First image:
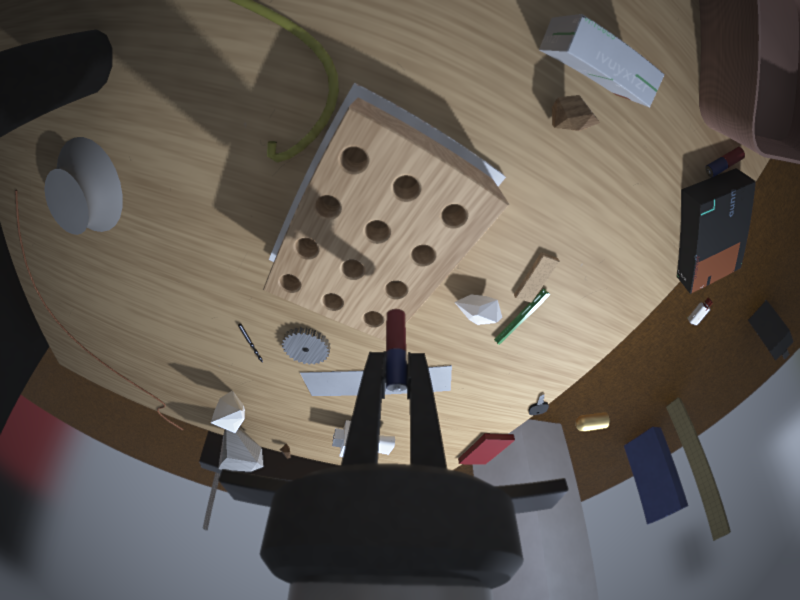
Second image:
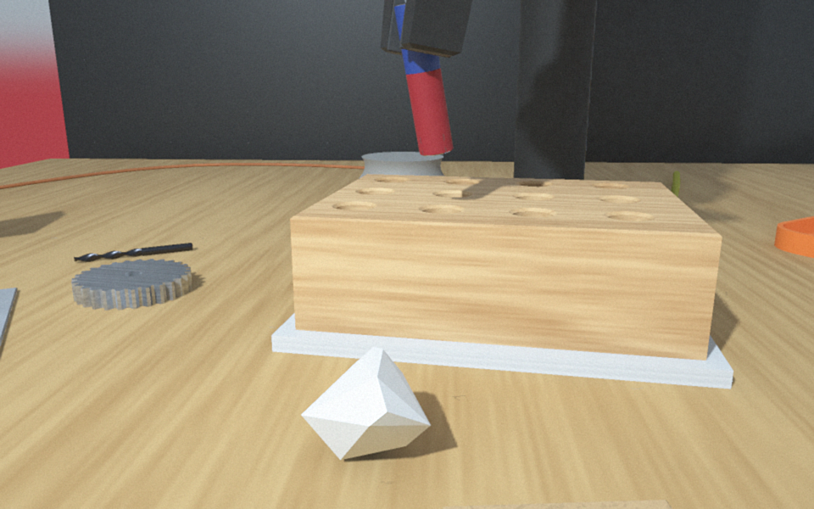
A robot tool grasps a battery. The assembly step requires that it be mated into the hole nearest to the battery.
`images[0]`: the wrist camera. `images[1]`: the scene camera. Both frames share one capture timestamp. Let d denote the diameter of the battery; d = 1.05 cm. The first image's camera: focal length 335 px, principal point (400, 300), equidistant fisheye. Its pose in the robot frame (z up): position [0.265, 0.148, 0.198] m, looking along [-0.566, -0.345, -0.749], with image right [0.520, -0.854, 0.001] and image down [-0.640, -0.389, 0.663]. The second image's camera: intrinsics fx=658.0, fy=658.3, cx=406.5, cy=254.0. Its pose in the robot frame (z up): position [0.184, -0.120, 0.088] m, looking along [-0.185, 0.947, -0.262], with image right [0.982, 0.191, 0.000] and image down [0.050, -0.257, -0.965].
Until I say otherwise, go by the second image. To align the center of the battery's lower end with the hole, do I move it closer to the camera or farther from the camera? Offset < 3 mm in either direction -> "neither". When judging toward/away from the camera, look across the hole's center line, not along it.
neither

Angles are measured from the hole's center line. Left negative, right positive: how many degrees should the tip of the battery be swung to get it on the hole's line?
-10.0°

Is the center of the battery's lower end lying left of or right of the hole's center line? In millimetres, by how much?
1.8 mm left

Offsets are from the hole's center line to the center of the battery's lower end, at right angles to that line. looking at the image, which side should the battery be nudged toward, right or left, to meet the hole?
right
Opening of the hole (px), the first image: (396, 289)
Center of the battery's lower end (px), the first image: (395, 313)
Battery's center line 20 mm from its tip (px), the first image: (396, 345)
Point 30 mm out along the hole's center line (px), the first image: (395, 326)
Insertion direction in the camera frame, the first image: [0.00, -0.66, 0.75]
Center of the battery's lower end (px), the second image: (436, 152)
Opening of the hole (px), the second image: (441, 209)
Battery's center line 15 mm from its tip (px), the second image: (428, 103)
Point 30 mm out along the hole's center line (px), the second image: (442, 112)
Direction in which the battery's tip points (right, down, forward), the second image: [0.18, 0.93, 0.34]
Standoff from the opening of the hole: 18.1 mm
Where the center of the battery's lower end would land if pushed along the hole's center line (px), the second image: (435, 209)
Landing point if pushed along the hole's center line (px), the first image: (396, 292)

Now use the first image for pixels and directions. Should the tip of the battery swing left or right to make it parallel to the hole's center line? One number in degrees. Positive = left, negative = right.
-1.1
